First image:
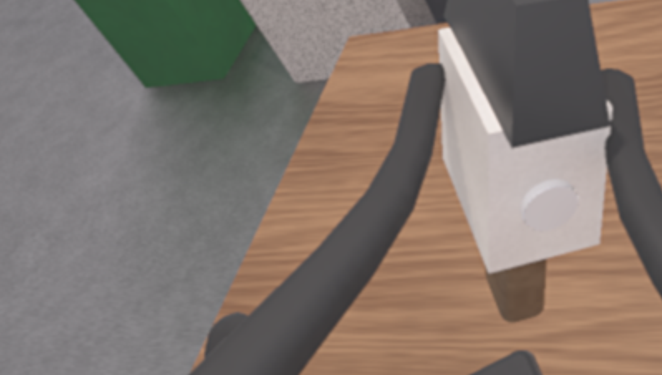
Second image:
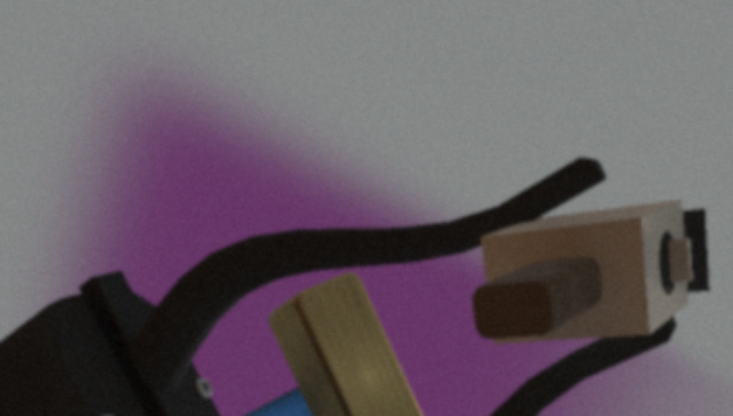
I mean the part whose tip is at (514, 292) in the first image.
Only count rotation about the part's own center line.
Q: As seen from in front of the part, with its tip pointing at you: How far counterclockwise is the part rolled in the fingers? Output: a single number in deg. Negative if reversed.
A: -21
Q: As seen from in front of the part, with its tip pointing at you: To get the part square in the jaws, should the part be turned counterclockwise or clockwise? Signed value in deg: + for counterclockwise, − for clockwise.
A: 21
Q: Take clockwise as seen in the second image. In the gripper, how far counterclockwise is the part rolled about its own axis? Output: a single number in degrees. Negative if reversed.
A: -21
